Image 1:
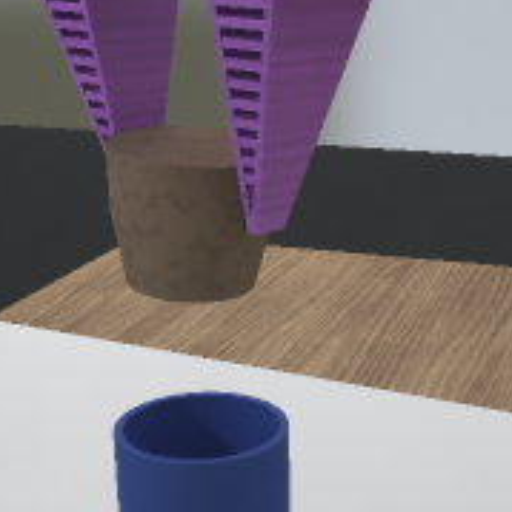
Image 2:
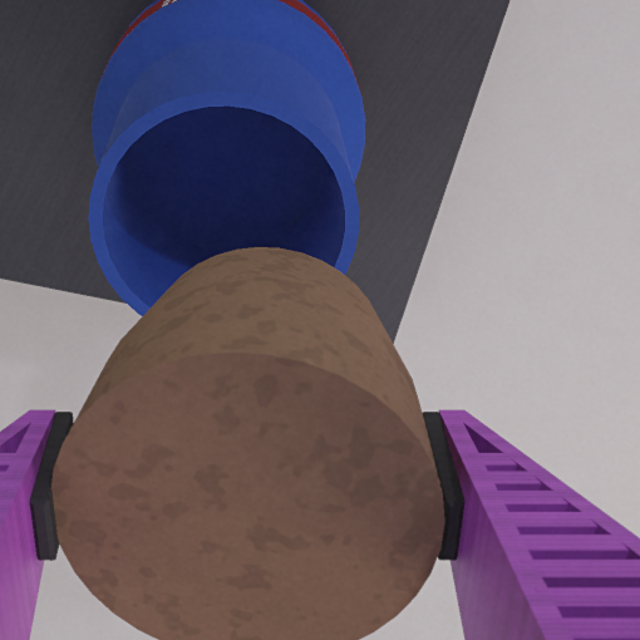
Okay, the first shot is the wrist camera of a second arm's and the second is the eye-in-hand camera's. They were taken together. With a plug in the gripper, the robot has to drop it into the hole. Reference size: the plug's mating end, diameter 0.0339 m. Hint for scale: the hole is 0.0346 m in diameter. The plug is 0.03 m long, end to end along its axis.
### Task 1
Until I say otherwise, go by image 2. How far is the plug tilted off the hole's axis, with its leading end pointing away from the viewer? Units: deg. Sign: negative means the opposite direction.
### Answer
-1

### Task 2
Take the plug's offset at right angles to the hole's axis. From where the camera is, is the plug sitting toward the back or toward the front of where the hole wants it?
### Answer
back

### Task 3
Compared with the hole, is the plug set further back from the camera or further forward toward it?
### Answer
Further back

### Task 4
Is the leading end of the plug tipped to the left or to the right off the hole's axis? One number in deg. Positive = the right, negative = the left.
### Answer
5
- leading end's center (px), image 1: (191, 279)
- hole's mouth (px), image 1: (202, 425)
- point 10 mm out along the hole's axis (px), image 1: (200, 383)
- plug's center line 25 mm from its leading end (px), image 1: (193, 167)
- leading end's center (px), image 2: (265, 355)
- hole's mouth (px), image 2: (224, 225)
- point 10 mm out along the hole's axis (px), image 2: (222, 254)
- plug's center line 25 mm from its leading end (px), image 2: (249, 489)
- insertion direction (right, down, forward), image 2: [0.00, -0.49, 0.87]
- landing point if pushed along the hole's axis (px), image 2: (262, 244)
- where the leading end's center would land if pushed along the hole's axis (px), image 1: (196, 414)

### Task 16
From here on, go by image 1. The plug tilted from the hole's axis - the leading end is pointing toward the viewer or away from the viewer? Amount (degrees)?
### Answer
away, 3°

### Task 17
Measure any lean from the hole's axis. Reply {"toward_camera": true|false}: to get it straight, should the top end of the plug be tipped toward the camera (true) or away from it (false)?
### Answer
{"toward_camera": false}
